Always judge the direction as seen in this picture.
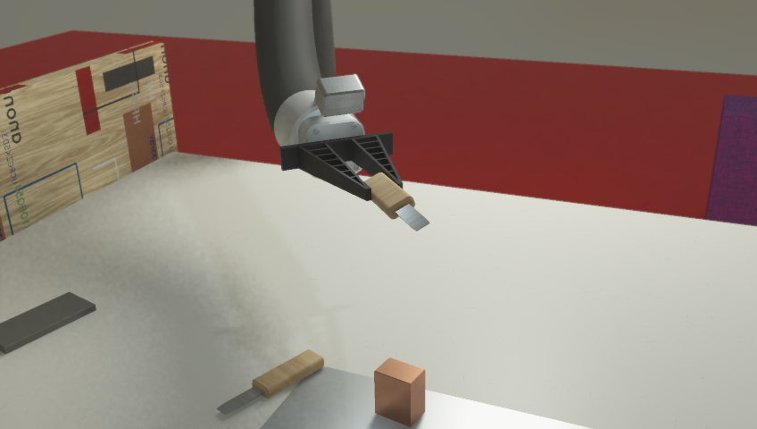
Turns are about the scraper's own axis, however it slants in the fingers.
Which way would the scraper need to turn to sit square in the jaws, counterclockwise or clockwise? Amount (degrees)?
clockwise, 23°
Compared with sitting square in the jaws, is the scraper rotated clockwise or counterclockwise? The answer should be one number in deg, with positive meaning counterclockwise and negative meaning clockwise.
23
